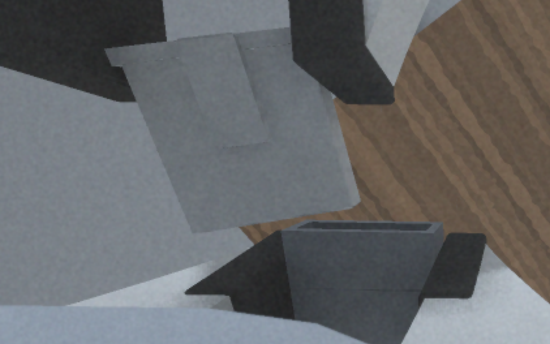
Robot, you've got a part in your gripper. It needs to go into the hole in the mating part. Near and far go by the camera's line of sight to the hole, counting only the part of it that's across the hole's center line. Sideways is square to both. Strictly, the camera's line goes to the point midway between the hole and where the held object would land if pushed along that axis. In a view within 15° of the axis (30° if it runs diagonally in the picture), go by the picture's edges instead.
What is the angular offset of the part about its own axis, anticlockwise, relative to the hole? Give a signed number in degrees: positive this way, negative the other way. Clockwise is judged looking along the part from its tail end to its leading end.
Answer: +8

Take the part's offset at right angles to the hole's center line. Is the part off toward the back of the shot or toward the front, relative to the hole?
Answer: Toward the front

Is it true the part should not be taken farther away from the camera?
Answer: No
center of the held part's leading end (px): (281, 217)
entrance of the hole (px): (366, 226)
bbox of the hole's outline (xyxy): [295, 221, 433, 230]
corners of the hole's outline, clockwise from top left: (295, 228), (310, 221), (433, 223), (426, 230)
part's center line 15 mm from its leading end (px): (247, 119)
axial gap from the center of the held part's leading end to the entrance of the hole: 4.3 mm
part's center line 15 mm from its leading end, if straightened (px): (265, 118)
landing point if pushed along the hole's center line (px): (285, 243)
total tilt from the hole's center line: 9°
